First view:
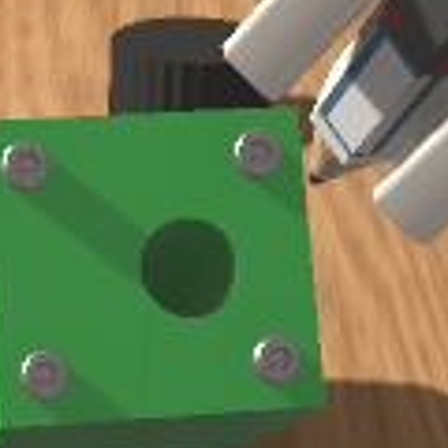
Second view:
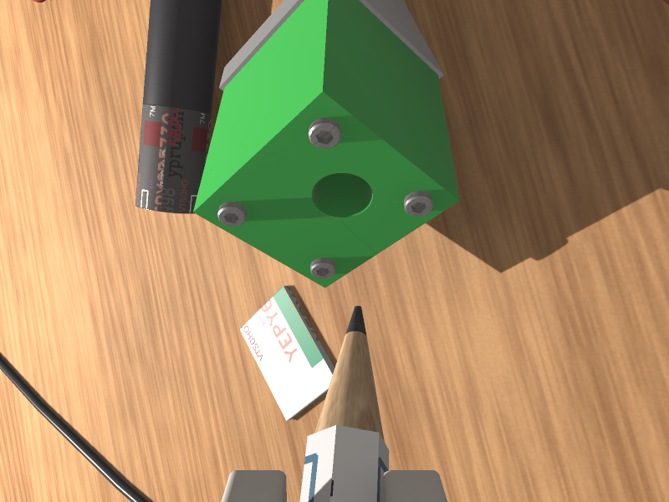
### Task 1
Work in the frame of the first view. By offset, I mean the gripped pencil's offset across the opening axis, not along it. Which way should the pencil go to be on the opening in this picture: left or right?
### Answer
left
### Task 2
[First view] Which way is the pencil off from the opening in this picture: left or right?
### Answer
right
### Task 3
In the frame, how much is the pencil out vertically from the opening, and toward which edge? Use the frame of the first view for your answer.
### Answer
2.7 mm, toward the top edge
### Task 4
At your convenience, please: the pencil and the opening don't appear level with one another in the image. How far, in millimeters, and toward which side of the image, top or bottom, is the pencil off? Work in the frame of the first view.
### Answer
Toward the top, 2.7 mm
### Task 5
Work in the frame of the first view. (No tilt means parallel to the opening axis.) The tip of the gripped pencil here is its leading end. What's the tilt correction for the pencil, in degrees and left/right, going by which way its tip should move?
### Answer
3° left
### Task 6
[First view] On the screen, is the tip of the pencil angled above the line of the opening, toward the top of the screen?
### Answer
No
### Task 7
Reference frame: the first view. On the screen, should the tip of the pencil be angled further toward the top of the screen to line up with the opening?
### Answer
Yes
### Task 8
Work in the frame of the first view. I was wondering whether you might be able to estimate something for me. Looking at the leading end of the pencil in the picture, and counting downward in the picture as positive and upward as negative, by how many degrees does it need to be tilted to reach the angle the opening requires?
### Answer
-2°
